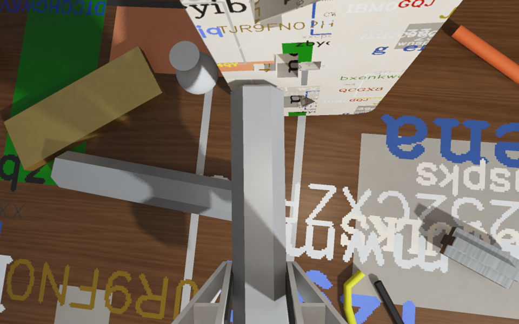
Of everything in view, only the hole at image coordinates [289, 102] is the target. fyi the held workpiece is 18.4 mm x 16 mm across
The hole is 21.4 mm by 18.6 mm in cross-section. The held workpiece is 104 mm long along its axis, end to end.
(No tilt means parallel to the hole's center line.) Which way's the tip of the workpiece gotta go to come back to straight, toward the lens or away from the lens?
Away
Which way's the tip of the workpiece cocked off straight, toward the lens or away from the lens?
Toward
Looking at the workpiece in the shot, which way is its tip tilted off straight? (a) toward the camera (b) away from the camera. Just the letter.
a
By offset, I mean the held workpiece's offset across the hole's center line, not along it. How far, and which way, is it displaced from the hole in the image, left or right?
12 mm left
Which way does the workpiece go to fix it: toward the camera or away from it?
Away from the camera, 23 mm.
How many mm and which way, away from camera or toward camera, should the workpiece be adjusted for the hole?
23 mm away from the camera.
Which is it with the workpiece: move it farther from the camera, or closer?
Move it farther from the camera, 23 mm.
